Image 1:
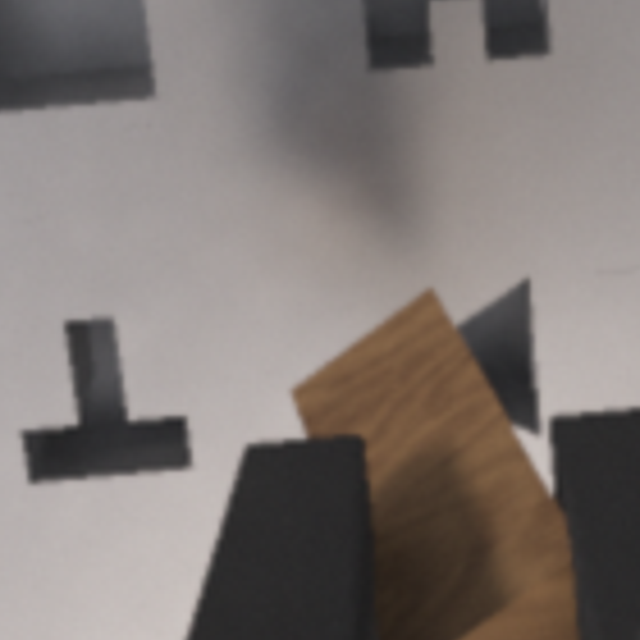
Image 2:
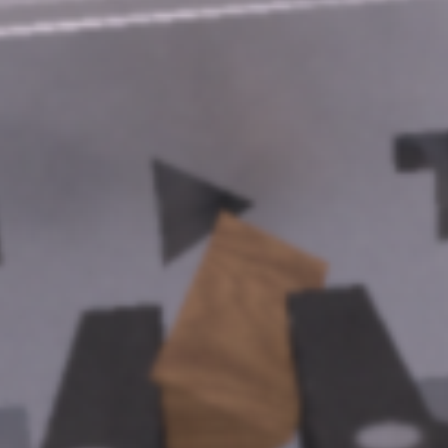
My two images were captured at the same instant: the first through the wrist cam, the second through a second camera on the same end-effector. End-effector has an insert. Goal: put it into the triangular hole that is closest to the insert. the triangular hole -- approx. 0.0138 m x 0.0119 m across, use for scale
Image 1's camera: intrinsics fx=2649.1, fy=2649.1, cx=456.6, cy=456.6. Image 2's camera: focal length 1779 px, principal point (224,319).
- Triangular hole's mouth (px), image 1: (486,362)
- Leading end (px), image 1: (389,376)
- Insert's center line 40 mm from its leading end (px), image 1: (488,584)
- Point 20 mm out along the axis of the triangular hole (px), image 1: (498,447)
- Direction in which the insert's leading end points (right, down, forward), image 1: [-0.18, -0.35, 0.92]
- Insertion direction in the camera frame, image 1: [-0.03, -0.35, 0.94]
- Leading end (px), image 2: (261,266)
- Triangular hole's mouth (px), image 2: (190,209)
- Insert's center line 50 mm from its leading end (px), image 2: (206,436)
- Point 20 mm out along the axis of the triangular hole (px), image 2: (192,260)
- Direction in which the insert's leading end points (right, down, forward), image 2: [0.11, -0.32, 0.94]
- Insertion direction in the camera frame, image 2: [-0.03, -0.33, 0.94]
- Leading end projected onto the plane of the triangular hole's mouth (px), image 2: (256,234)
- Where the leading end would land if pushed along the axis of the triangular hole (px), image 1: (388,327)
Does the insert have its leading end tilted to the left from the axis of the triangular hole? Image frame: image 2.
No
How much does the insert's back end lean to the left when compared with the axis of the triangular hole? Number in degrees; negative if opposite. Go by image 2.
8
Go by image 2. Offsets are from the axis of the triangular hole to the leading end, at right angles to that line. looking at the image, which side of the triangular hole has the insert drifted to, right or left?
right
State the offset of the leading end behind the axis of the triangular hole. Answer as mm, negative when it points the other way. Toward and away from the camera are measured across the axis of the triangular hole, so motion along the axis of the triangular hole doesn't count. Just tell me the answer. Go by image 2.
3.9
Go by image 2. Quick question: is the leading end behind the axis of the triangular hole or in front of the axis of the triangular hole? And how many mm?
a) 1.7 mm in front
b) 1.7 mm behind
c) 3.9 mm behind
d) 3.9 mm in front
c
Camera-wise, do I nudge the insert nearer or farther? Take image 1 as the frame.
farther
